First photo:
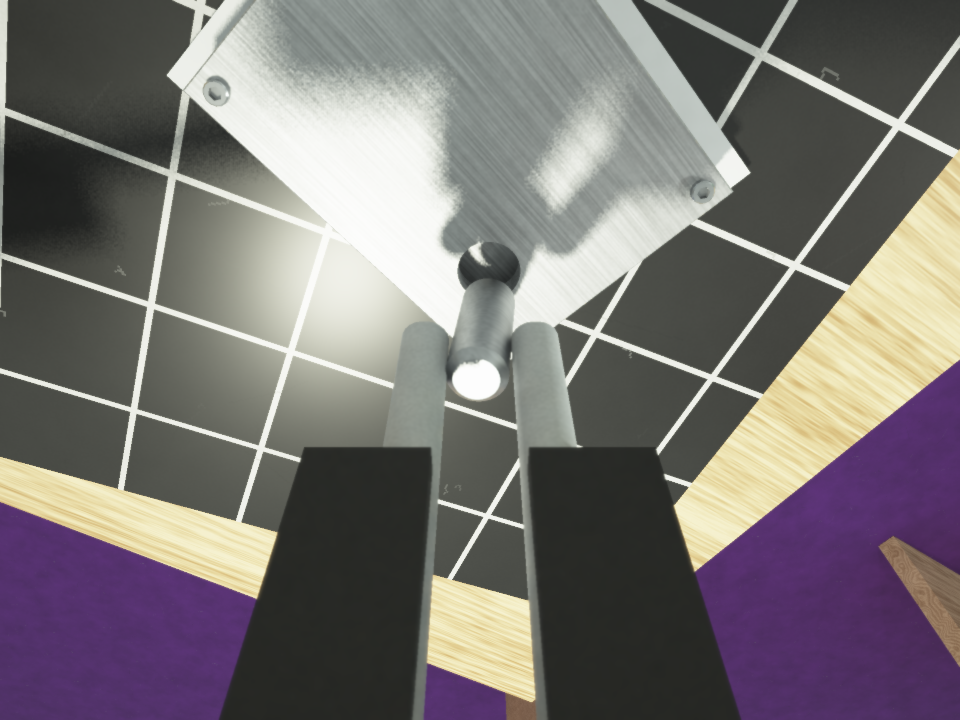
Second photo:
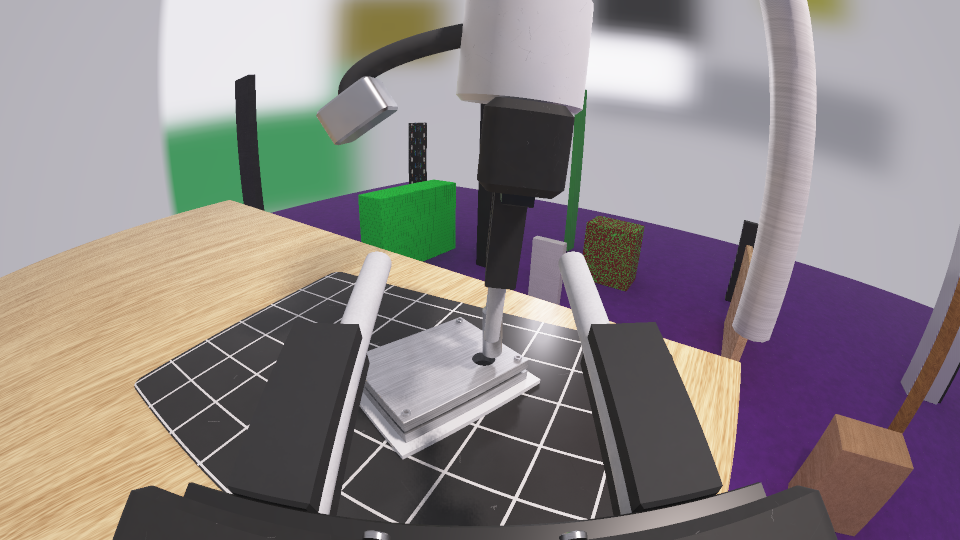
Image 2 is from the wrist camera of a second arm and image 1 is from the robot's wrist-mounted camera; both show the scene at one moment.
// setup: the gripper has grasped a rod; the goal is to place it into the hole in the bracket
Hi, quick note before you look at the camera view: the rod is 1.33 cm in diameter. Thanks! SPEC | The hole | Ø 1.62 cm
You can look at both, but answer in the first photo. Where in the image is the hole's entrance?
(488, 271)
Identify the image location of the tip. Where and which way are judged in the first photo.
(489, 299)
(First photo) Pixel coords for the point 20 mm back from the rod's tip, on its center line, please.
(483, 336)
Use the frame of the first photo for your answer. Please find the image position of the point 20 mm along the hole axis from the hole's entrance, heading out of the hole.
(490, 308)
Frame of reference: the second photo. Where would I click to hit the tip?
(492, 353)
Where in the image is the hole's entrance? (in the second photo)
(483, 358)
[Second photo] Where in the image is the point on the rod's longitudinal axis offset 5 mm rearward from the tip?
(492, 348)
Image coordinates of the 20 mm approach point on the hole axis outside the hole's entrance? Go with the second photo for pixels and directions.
(484, 334)
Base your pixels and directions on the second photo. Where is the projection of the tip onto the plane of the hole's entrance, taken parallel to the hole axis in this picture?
(491, 359)
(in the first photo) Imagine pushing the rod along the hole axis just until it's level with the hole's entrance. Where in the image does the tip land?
(488, 291)
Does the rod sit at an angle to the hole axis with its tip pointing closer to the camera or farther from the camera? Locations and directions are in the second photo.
Farther
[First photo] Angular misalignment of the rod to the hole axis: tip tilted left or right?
Right
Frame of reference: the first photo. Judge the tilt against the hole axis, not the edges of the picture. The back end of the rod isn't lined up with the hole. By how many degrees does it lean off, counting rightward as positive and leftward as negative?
-5°
